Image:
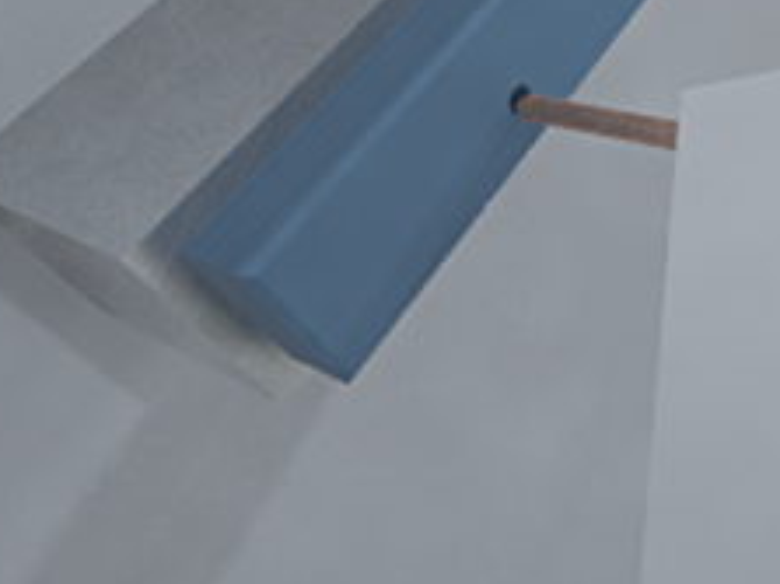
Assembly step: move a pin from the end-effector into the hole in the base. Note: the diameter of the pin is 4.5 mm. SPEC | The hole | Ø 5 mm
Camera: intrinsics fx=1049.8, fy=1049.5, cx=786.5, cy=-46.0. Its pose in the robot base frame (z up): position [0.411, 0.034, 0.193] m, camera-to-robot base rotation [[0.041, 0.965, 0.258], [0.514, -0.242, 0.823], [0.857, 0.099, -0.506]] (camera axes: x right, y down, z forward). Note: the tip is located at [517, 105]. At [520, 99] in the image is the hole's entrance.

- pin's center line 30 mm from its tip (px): [659, 132]
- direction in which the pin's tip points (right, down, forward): [-0.85, -0.06, 0.52]

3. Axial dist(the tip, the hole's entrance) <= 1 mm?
yes
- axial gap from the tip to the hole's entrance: 0.2 mm
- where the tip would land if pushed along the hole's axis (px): [517, 105]
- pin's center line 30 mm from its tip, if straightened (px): [660, 139]

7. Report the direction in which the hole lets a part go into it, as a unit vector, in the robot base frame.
[0.00, 0.00, -1.00]

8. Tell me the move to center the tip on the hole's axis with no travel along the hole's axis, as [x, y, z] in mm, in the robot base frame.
[-0.8, 0.9, 0.0]

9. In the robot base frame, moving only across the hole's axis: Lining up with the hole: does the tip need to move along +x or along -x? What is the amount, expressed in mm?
-x, 0.8 mm

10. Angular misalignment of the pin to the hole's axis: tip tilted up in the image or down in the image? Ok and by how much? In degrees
down, 2°

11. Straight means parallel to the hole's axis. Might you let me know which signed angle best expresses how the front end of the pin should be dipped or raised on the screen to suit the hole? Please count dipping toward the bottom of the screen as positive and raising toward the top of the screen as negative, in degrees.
-2°

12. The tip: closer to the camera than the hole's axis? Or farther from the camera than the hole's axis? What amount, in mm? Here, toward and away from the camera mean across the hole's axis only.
closer, 0.4 mm
